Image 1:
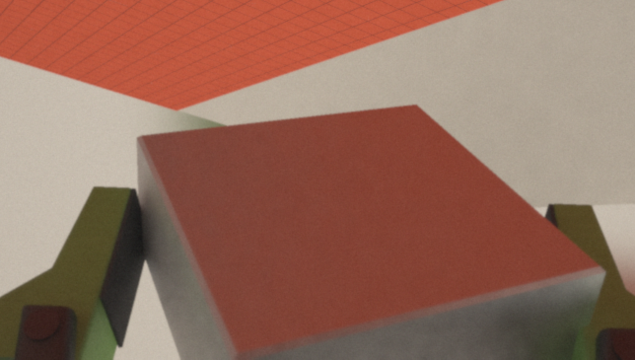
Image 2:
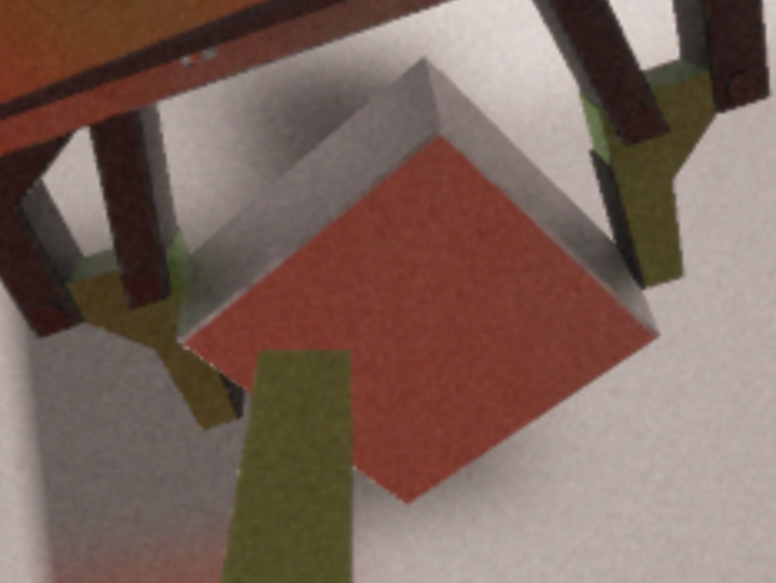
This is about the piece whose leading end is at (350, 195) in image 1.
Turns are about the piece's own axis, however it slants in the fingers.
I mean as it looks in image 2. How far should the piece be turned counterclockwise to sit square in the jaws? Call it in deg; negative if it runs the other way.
-26
